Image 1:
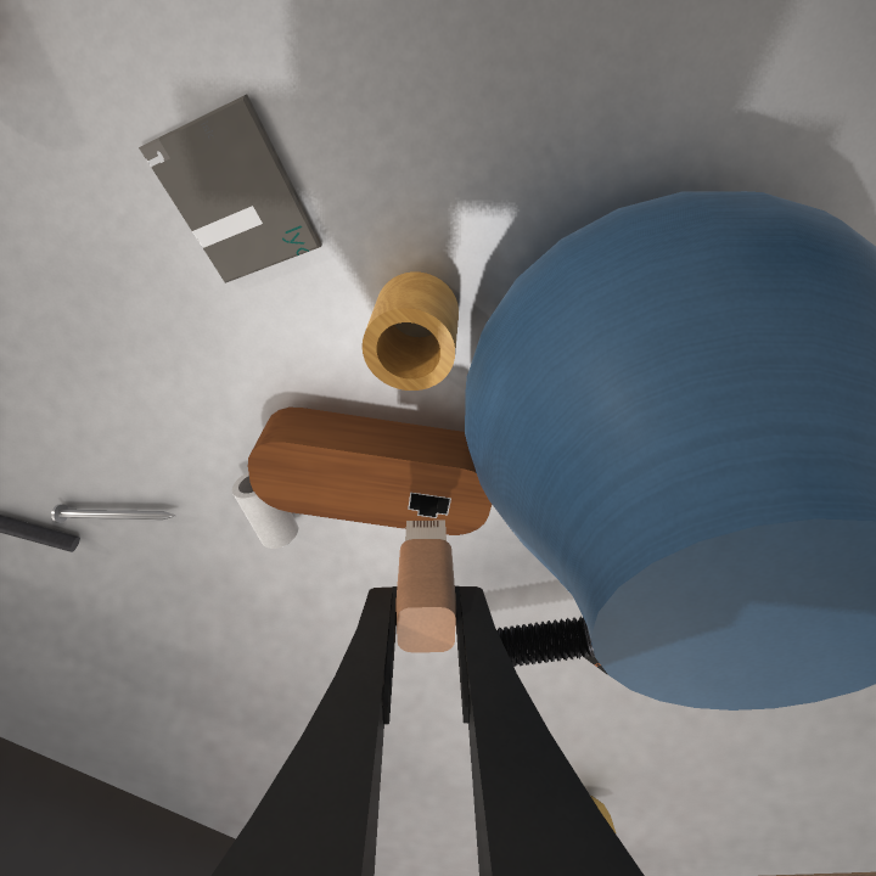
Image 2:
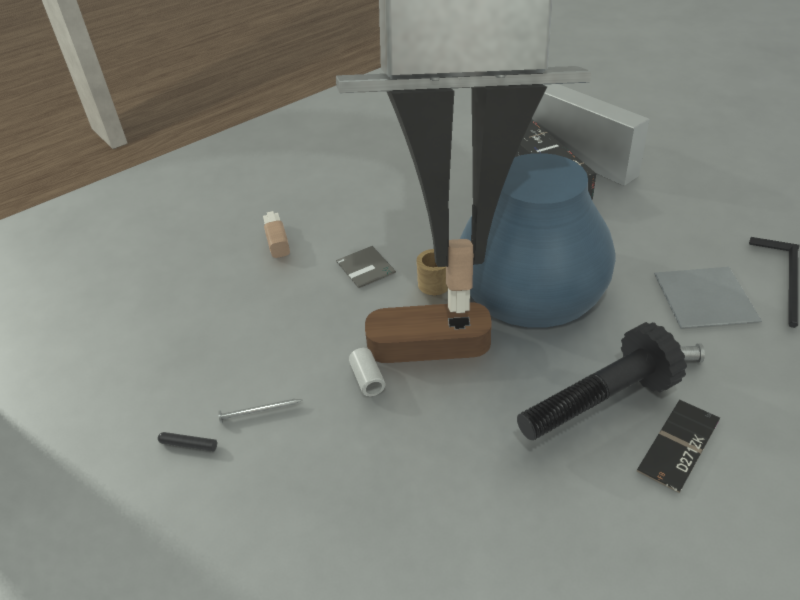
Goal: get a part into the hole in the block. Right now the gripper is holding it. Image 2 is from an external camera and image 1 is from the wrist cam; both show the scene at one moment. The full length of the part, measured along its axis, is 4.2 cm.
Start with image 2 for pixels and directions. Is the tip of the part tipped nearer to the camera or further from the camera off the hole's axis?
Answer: Nearer

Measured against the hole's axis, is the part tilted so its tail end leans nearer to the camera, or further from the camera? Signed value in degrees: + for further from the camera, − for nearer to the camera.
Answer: 17.1

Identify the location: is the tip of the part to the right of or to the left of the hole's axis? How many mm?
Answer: Left, 0.2 mm

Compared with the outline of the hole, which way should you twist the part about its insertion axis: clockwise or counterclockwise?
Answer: Twist it clockwise.

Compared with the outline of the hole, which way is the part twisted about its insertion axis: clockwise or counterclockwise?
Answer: It's twisted counterclockwise.

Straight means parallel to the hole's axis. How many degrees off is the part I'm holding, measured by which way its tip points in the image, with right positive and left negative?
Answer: -1.6°

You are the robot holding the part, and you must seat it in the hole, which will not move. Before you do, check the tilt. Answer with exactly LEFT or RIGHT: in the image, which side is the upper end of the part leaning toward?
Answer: RIGHT
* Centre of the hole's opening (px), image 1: (429, 503)
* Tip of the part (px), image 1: (425, 529)
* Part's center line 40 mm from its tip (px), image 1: (426, 624)
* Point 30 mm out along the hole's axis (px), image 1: (420, 583)
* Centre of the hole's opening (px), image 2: (459, 322)
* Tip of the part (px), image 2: (458, 309)
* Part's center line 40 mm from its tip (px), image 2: (459, 246)
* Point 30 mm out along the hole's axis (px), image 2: (458, 284)
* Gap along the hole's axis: 10.7 mm
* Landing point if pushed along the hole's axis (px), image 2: (458, 321)
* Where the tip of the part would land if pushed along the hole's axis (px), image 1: (428, 503)
